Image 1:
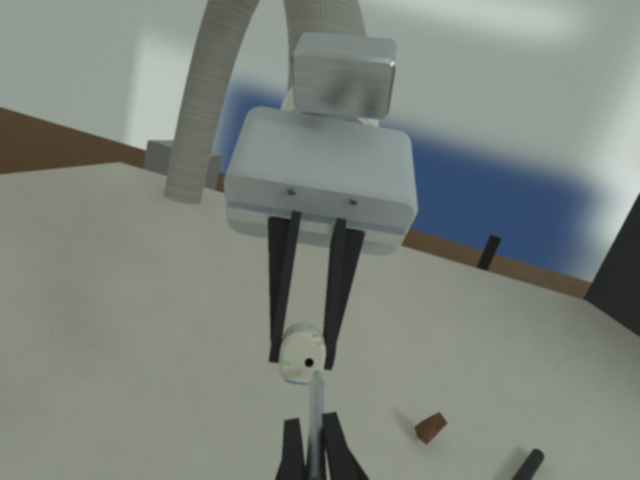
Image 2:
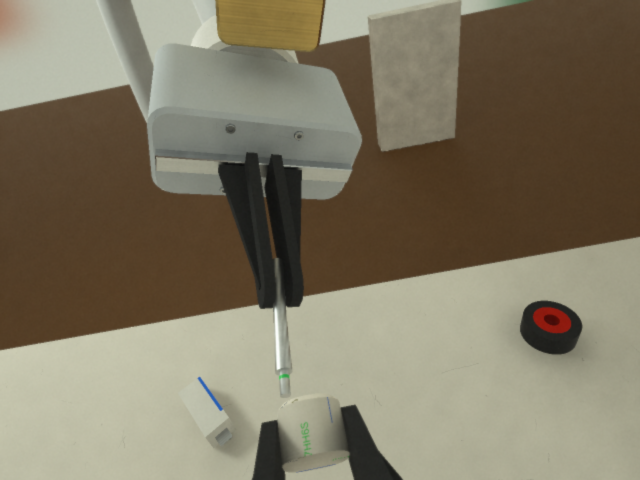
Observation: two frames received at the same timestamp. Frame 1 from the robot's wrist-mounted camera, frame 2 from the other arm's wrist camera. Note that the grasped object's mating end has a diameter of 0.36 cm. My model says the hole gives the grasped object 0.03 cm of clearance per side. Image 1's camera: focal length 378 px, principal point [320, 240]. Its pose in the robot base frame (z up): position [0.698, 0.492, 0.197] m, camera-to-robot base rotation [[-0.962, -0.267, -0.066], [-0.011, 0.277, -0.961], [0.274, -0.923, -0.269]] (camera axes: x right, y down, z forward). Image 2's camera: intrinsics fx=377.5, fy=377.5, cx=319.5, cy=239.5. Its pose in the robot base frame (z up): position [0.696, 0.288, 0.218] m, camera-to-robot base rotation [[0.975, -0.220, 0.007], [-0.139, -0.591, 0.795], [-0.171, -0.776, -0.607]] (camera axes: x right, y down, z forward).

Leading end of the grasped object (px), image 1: [317, 374]
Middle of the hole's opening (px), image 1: [309, 362]
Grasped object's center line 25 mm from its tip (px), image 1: [316, 409]
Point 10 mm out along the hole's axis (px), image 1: [309, 372]
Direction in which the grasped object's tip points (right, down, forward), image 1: [0.00, -0.14, 0.99]
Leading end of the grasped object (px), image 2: [285, 395]
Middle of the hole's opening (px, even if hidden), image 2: [298, 407]
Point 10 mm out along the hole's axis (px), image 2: [294, 376]
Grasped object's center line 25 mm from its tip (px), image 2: [281, 330]
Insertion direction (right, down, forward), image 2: [0.18, 0.76, -0.63]
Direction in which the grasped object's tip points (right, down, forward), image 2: [0.13, 0.70, -0.70]
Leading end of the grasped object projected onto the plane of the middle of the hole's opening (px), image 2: [287, 411]
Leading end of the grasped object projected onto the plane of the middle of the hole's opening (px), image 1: [317, 369]
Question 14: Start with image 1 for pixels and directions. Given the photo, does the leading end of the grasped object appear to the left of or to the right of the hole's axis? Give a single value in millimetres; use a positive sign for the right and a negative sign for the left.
3.1
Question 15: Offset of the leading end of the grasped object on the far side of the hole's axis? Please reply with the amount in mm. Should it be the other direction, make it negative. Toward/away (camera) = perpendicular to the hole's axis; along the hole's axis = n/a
3.2
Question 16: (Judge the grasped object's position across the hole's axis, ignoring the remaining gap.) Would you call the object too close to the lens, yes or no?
No
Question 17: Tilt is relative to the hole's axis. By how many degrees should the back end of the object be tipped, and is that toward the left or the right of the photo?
4°, toward the right.
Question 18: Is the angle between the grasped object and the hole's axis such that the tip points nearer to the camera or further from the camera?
Nearer
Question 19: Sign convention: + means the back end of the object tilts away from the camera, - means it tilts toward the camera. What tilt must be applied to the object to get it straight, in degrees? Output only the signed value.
-4
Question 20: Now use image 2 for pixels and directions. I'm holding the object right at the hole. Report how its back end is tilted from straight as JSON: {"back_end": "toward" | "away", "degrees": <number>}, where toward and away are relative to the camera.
{"back_end": "away", "degrees": 5}
